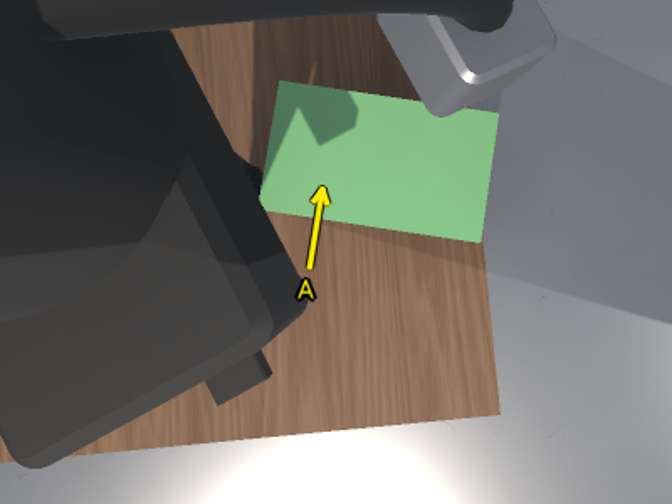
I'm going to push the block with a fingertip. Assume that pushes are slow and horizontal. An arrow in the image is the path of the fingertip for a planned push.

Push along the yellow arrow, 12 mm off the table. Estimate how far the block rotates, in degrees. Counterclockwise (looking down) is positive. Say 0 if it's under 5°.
-26
